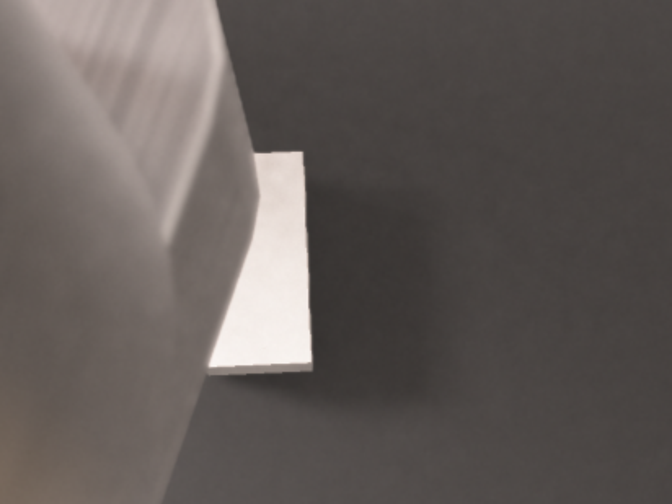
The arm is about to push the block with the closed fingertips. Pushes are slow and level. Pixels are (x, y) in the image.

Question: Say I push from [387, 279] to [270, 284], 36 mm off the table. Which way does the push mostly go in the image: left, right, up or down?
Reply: left

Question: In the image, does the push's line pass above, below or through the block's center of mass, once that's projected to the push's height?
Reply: Below it

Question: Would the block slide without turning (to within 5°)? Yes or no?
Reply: No
